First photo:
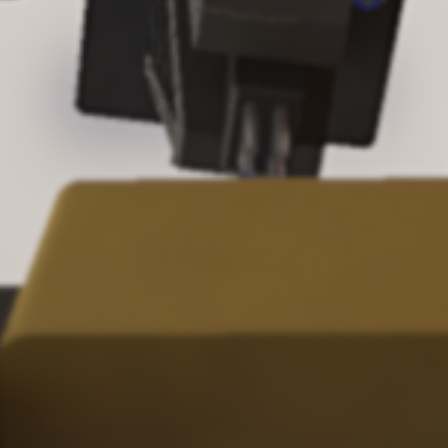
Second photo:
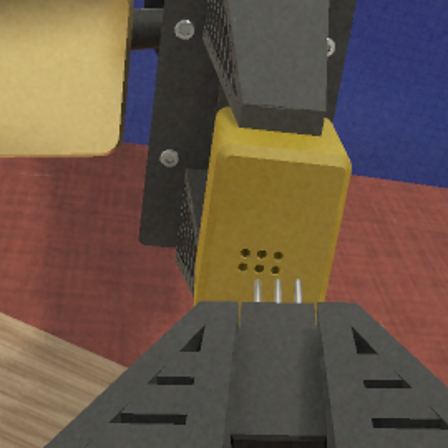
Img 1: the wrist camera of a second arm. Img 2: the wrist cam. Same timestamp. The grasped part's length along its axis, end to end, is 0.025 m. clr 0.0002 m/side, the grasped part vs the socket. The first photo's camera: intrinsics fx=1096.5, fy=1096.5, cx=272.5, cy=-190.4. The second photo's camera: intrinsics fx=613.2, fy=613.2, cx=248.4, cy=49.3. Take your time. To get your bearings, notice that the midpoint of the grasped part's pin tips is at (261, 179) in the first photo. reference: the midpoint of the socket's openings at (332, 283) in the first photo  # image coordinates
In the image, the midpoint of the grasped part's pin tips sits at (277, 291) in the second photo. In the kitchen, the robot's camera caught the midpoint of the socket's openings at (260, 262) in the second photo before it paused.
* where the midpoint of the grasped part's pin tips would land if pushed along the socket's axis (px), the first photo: (255, 289)
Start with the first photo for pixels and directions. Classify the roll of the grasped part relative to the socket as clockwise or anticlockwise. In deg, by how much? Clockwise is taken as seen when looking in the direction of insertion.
anticlockwise, 9.3°
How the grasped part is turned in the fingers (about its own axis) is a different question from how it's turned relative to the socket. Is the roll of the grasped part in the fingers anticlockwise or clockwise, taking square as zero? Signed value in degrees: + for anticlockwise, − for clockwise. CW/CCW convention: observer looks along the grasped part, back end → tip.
0.0
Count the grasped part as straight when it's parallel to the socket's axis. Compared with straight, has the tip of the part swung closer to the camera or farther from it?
farther
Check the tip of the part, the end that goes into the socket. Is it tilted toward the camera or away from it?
Away from it
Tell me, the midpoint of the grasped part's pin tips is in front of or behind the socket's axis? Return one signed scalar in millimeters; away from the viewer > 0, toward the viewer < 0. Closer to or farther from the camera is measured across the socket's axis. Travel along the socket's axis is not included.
0
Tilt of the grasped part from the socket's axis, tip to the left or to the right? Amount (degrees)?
right, 1.0°
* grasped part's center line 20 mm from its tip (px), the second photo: (278, 418)
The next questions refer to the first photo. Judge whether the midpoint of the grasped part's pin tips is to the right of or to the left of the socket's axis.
left
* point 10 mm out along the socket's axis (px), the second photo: (266, 306)
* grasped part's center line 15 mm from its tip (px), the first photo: (262, 76)
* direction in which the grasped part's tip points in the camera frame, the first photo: [0.00, 0.33, -0.95]
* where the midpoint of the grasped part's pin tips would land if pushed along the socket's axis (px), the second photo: (268, 232)
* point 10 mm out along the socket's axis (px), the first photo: (327, 200)
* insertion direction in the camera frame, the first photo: [-0.02, 0.23, -0.97]
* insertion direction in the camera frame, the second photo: [-0.06, -0.28, 0.96]
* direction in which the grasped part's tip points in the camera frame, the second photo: [0.04, -0.25, 0.97]
